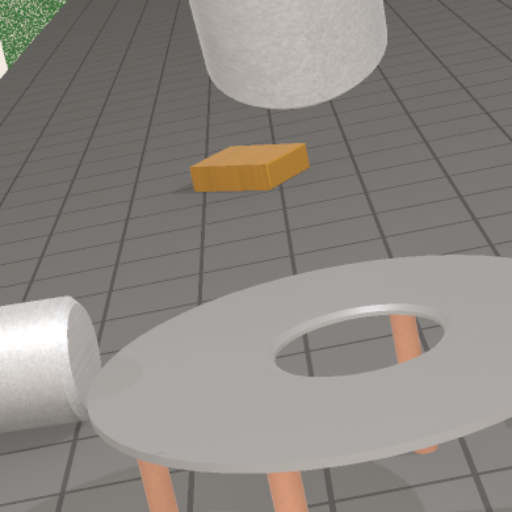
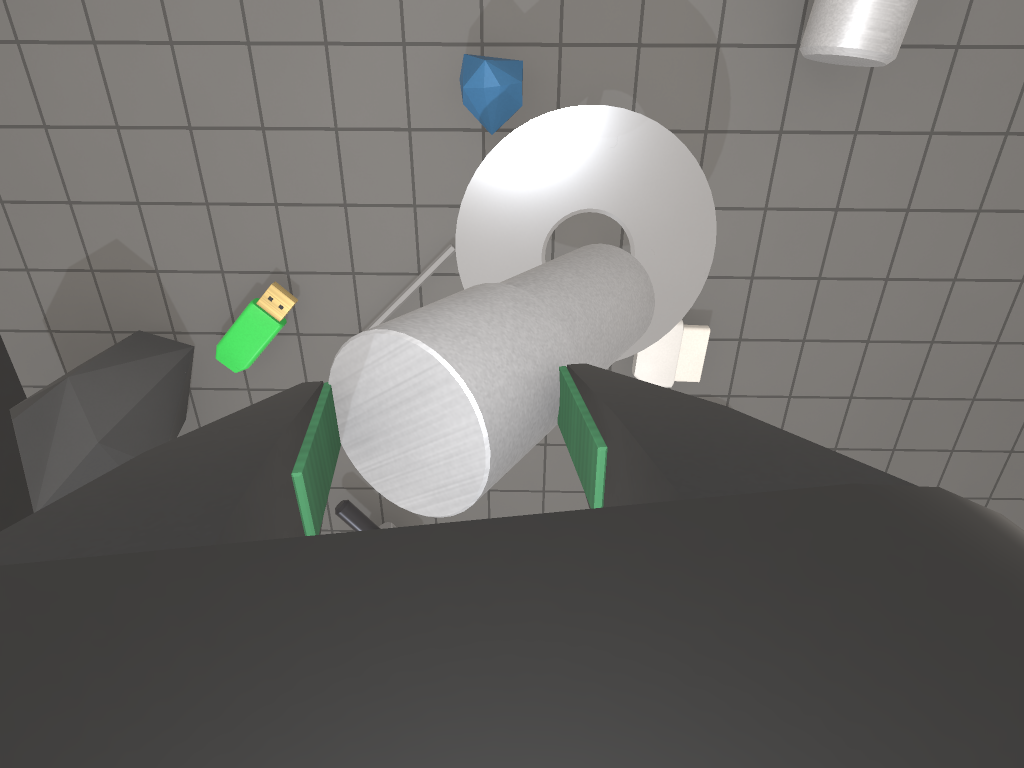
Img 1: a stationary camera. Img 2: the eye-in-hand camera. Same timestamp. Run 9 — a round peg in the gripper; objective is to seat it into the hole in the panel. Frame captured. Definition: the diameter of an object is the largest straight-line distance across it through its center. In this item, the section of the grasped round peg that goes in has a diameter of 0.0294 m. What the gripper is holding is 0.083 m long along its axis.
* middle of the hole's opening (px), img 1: (358, 338)
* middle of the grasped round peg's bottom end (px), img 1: (298, 56)
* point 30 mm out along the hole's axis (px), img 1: (326, 171)
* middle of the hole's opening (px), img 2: (588, 256)
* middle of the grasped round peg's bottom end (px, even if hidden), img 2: (603, 297)
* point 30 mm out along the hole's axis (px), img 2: (597, 281)
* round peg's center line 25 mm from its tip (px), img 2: (563, 323)
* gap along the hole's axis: 50 mm
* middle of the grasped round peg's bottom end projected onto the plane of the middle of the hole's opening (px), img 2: (585, 253)
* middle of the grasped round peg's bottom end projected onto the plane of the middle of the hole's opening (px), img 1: (352, 341)
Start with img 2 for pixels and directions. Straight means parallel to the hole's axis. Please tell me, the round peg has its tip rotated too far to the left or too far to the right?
Too far to the right.
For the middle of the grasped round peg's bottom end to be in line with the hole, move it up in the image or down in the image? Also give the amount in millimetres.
1 mm down
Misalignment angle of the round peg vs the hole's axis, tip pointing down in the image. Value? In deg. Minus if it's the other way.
1
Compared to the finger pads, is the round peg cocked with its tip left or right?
right
